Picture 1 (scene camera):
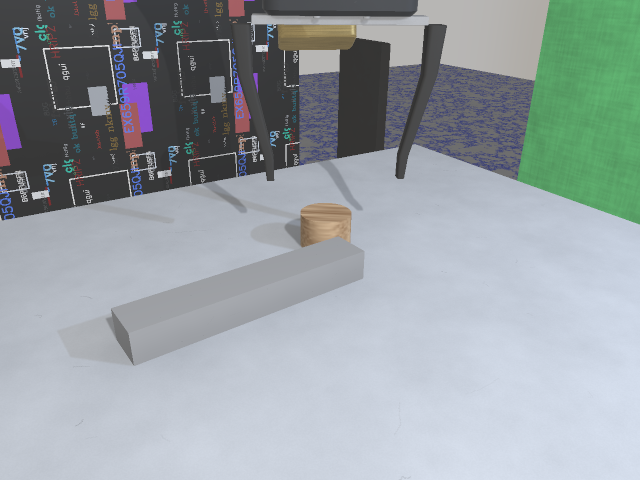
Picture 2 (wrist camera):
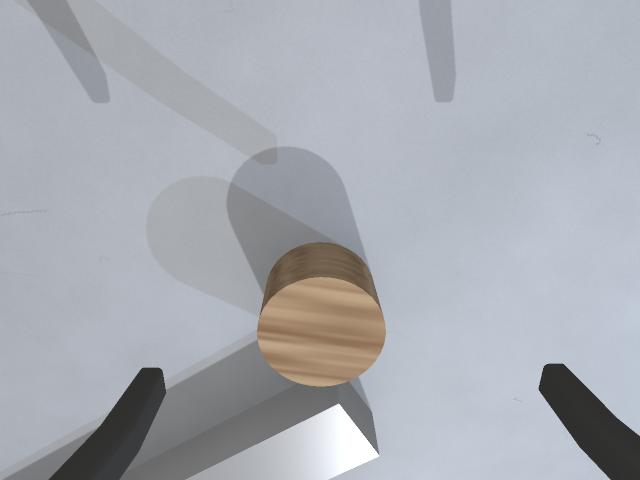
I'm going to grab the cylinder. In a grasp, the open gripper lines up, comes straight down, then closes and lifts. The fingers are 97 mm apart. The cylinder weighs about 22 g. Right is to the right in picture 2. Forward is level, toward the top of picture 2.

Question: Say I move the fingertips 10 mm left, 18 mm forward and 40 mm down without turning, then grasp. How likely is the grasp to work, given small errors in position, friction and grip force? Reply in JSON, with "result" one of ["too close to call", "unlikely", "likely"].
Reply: {"result": "unlikely"}

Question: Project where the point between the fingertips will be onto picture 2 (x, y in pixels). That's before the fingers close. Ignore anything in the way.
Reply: [315, 252]

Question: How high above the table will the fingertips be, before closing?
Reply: 15 mm
